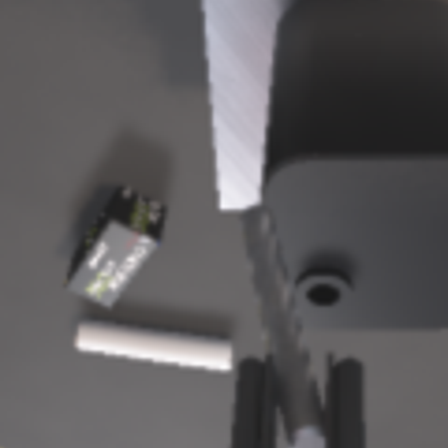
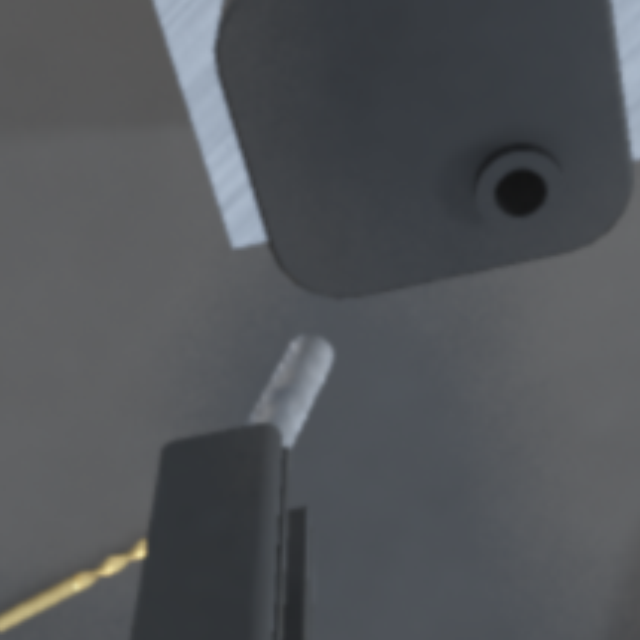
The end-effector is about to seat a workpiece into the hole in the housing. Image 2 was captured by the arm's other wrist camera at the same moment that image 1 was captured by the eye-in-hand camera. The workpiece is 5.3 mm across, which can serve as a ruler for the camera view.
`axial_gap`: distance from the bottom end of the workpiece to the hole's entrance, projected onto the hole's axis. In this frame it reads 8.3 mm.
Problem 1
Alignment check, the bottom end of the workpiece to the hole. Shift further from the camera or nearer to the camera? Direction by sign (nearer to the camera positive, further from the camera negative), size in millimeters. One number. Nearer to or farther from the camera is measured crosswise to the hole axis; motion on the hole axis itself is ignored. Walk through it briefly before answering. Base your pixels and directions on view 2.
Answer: View 2: tip at [311, 352], hole at [520, 193]
View 1: tip at [255, 215], hole at [323, 295]
Let g be the gap along the axis, d the offset away from view 2's camera, and s the offset to the right in view 2
s ≈ -26.3 mm
In view 2 it looks 12.2 mm out along the axis: 0.45 g + 0.88 d + 0.15 s = 12.2
In view 1 it looks -12.4 mm out along the axis: 0.74 g - 0.08 d + 0.67 s = -12.4
Solving: g = 8.6 mm, d = 14.0 mm
So: 14.0

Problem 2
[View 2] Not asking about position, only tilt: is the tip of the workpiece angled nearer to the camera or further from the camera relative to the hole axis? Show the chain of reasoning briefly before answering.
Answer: Tip at [311, 352]
10 mm back along its center line: [294, 386]
If it were straight, that would be at [310, 399]
The difference has a component of 12.9 px nearer to the camera
At about 7.3 px/mm, that's 12.9 / 7.3 = 1.8 mm
Its rear end leans asin(1.8 / 10) = 10° that way, so its tip points further from the camera
So: Further

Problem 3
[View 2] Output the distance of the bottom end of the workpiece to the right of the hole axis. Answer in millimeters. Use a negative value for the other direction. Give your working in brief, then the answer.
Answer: Tip at [311, 352], hole at [520, 193]
Gap along the axis ≈ 8.3 mm
Pushed straight in, it lands at [312, 316]
Its miss has a component of 217.7 px to the left
Scale that way ≈ 8.28 px/mm
Offset = 217.7 / 8.28 = 26.3 mm
So: -26.3

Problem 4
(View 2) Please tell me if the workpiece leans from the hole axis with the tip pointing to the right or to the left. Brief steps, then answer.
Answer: Tip at [311, 352]
10 mm back along its center line: [294, 386]
If it were straight, that would be at [310, 399]
The difference has a component of 14.7 px to the left
At about 8.71 px/mm, that's 14.7 / 8.71 = 1.7 mm
Its rear end leans asin(1.7 / 10) = 10° that way, so its tip points to the right
So: Right
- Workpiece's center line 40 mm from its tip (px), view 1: [297, 390]
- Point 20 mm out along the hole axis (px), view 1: [322, 381]
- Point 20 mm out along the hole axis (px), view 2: [539, 277]
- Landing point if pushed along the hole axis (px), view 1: [259, 180]

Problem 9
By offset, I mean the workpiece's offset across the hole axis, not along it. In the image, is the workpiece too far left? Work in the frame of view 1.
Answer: Yes
